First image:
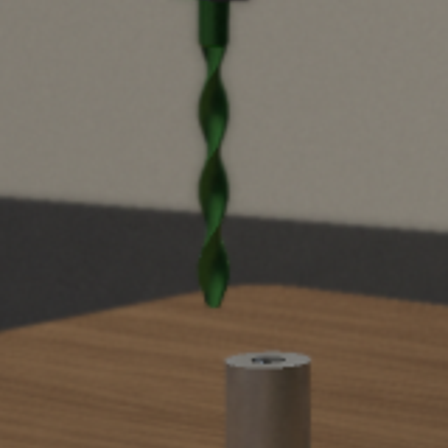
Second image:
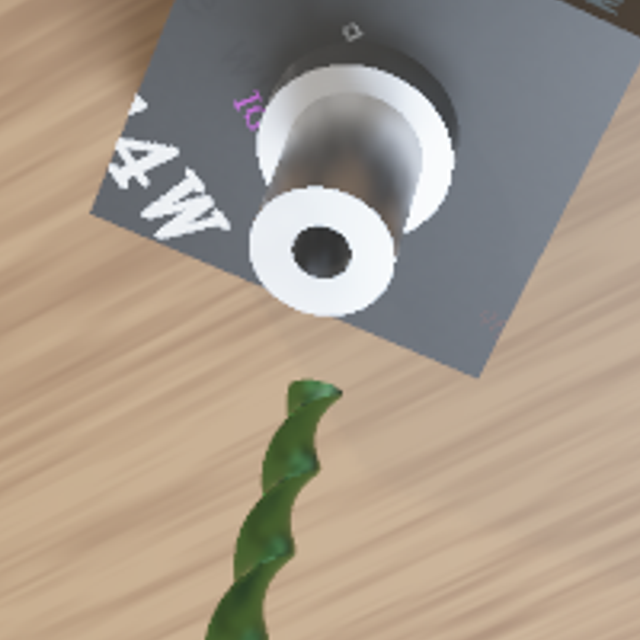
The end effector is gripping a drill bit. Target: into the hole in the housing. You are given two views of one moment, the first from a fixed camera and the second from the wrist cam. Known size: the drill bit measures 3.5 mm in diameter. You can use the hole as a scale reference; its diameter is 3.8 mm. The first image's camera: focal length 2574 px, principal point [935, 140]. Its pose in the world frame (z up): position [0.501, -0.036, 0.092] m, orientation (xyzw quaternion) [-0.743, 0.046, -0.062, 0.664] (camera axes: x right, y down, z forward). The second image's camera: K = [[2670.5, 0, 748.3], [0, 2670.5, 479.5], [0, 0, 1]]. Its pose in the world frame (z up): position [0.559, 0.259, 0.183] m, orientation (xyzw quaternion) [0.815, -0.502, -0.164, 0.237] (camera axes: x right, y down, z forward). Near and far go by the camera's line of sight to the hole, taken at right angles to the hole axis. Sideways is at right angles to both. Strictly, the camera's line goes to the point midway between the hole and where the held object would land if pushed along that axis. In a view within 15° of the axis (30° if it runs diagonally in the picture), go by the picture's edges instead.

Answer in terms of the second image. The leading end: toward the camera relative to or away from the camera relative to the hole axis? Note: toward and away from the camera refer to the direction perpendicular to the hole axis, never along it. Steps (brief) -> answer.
The second image: leading end at [315, 390], hole at [321, 252]
The first image: leading end at [213, 305], hole at [268, 360]
Let g be the gap along the axis, d the offset away from the second image's camera, and s the offset to the right in the second image
s ≈ 2.3 mm
In the second image it looks 8.3 mm out along the axis: 0.51 g + 0.86 d - 0.01 s = 8.3
In the first image it looks 6.0 mm out along the axis: 0.98 g - 0.2 s = 6.0
Solving: g = 6.6 mm, d = 5.8 mm
=> away
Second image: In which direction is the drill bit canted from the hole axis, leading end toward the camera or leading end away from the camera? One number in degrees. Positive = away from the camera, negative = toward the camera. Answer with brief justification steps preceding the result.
If it were straight, the drill bit would be seen about 33° from end-on
It's seen about 33° from end-on
Its back end leans 33 - 33 = 0°
=> 0
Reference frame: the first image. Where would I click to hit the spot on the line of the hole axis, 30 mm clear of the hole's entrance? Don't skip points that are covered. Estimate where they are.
[268, 89]
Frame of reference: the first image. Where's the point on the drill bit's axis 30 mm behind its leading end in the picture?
[213, 30]
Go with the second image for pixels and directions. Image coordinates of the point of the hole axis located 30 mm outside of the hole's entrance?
[231, 518]
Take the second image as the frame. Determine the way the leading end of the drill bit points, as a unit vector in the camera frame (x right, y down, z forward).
[0.03, -0.55, 0.83]
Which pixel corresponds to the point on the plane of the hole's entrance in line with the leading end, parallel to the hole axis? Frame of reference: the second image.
[332, 337]
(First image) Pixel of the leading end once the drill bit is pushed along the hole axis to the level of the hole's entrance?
[213, 365]
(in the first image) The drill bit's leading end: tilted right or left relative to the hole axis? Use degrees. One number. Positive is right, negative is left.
0
